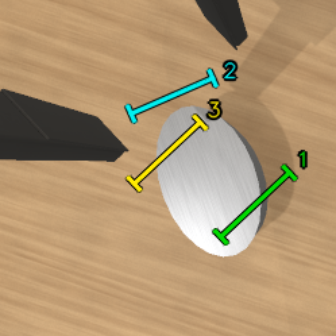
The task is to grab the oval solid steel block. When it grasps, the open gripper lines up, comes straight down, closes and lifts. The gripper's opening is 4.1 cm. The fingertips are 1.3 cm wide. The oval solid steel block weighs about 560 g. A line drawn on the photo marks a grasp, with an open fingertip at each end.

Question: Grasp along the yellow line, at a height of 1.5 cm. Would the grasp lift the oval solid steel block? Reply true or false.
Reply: false
